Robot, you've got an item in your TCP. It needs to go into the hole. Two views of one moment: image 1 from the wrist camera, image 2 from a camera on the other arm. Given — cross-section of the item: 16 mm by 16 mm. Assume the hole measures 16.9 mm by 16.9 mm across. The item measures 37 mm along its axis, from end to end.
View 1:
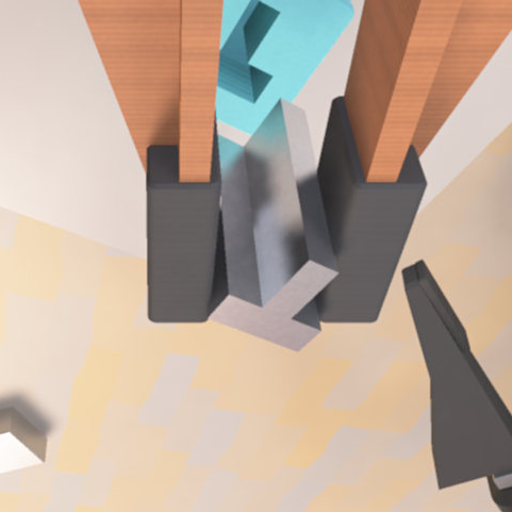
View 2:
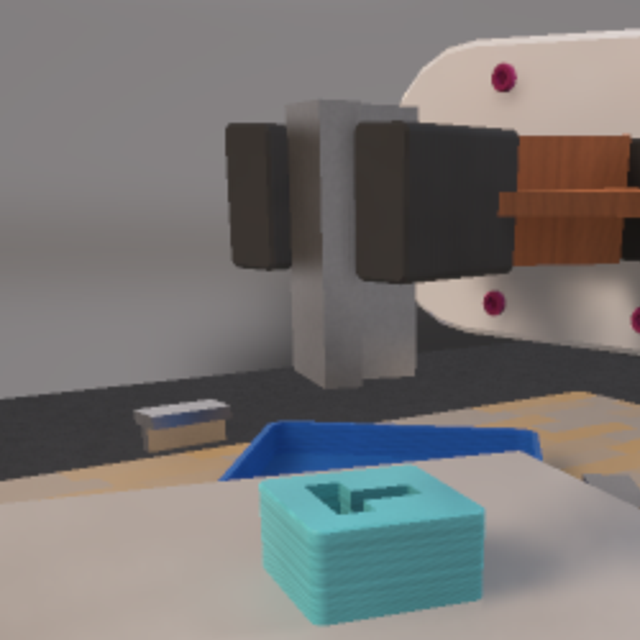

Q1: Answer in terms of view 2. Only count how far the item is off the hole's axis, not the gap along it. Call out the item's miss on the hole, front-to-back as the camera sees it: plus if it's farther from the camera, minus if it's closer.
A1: -5.9 mm
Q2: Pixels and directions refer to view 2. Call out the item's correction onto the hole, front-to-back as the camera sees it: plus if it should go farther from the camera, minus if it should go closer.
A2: +5.9 mm
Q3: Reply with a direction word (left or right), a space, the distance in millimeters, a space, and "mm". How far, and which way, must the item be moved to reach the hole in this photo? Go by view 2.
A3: right 1.2 mm
